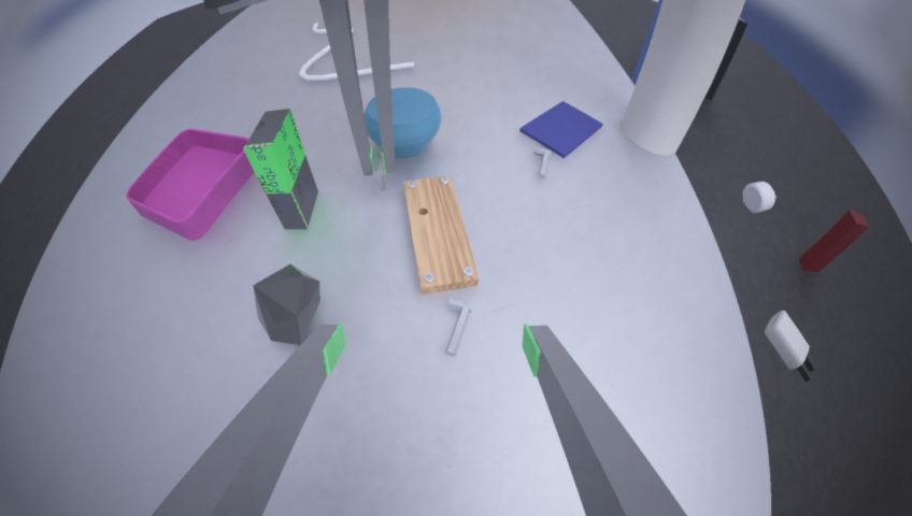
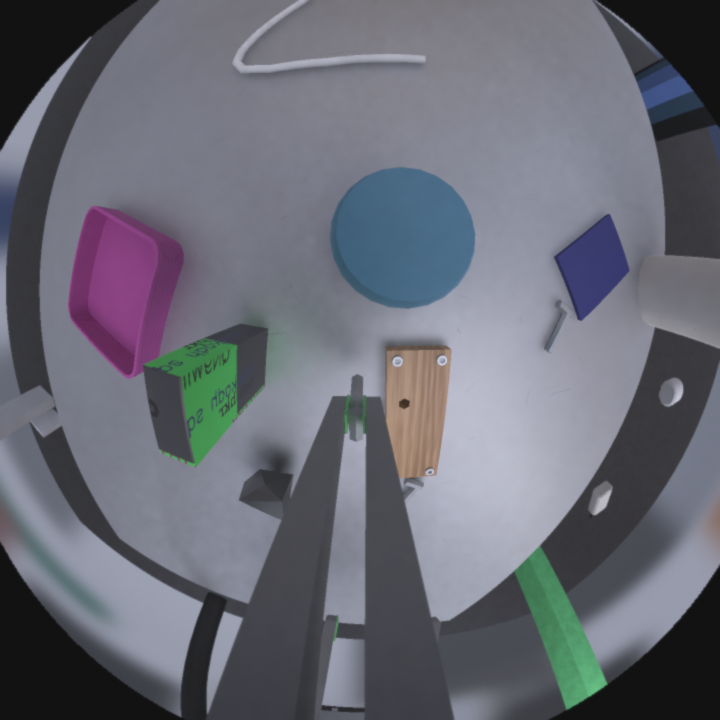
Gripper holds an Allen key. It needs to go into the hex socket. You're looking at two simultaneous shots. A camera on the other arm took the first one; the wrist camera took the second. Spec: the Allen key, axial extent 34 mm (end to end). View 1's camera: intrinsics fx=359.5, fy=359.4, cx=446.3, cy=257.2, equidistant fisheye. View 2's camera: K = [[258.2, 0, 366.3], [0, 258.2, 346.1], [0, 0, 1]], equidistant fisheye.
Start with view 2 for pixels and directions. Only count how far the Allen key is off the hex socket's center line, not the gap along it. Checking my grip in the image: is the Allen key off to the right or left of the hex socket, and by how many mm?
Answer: Left, 22.9 mm
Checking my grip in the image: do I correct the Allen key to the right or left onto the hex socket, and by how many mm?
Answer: Right, 22.9 mm
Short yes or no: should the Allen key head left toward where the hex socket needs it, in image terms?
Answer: No
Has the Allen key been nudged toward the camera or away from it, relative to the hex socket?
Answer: Toward it
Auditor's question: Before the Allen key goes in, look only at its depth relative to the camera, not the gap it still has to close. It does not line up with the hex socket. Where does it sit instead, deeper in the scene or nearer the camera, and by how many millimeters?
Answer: Nearer the camera, 22.1 mm
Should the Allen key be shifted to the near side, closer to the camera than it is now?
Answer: No
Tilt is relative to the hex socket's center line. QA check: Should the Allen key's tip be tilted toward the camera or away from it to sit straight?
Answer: The tip should be tilted 9° away from the camera.
